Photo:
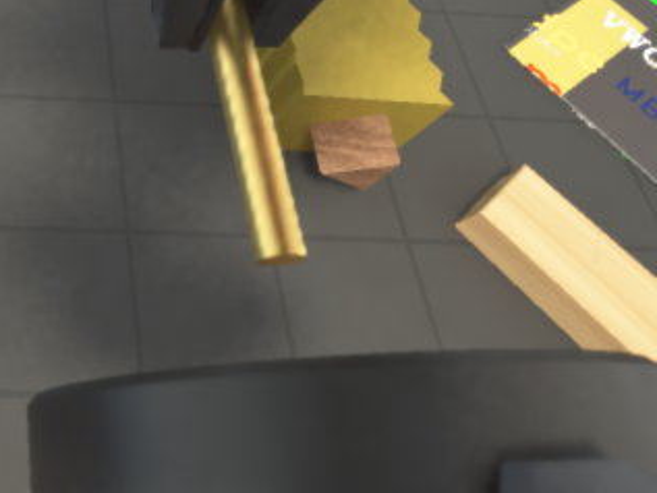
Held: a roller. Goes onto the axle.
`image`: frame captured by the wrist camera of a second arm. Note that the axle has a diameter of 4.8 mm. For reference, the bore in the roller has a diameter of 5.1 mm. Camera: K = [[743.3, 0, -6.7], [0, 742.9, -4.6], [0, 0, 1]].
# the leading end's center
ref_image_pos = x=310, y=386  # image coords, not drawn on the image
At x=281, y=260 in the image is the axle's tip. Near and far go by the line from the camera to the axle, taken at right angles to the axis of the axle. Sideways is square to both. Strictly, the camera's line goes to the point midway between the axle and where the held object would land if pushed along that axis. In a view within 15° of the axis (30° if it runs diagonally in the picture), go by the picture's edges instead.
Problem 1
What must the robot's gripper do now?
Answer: It's lined up and straight, so slide it straight on.
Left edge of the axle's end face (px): x=255, y=262
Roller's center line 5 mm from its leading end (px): x=325, y=452
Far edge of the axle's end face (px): x=282, y=265
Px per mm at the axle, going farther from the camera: 2.2
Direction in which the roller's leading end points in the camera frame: [-0.03, -0.84, 0.54]
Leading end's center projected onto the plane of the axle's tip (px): x=280, y=260
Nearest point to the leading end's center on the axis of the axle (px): x=310, y=386
